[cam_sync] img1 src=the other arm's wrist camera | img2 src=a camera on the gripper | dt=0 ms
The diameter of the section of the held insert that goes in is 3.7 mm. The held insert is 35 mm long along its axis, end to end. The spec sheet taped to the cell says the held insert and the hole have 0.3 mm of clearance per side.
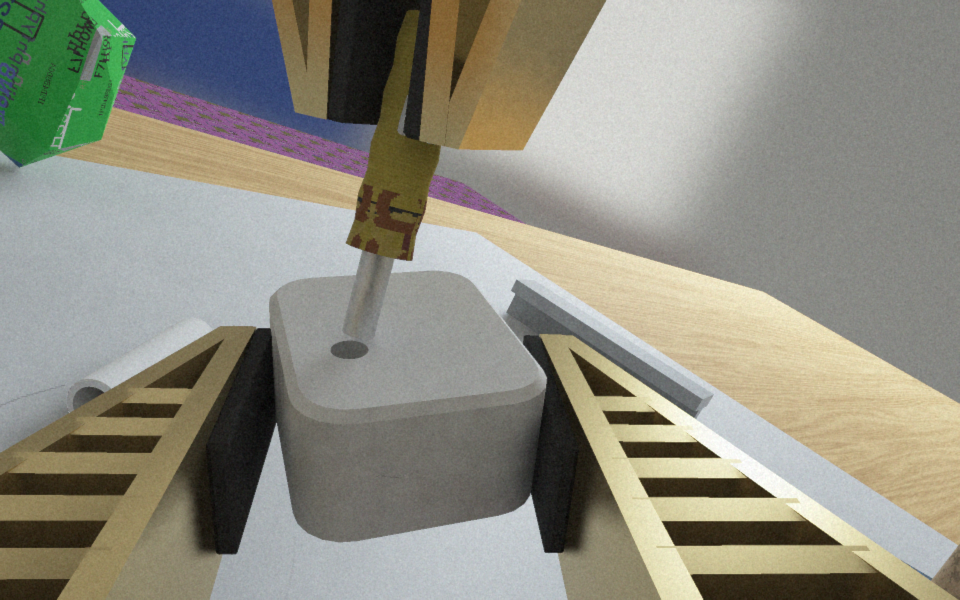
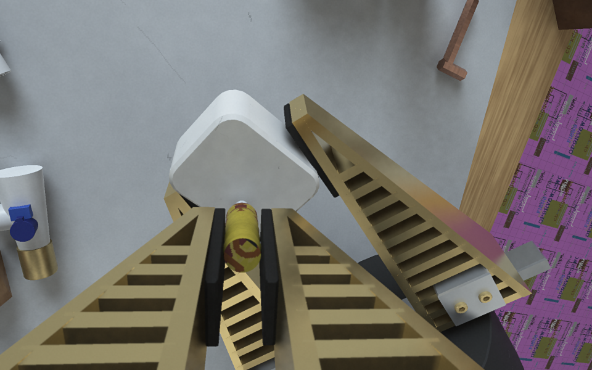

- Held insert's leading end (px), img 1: [357, 334]
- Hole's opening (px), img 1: [349, 349]
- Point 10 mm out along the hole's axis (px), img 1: [350, 268]
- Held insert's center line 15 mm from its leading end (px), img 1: [390, 206]
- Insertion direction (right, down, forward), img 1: [-0.08, 0.90, 0.43]
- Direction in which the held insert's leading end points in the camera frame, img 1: [-0.27, 0.96, 0.13]
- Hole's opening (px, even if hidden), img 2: [241, 208]
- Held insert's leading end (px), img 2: [241, 207]
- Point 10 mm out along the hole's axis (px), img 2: [241, 231]
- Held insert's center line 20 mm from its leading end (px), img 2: [242, 230]
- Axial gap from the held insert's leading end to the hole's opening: 1.3 mm
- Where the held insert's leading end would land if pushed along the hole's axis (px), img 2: [241, 204]
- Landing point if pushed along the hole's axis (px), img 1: [357, 345]
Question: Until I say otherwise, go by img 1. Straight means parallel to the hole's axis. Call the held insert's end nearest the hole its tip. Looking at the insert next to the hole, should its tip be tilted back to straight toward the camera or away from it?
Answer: Its tip should be tilted back away from the camera.
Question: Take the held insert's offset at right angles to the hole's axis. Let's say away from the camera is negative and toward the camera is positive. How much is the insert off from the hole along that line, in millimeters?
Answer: -1.1 mm
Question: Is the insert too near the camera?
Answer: No
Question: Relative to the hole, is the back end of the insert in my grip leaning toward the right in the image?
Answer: Yes
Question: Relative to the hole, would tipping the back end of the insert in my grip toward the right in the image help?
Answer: No
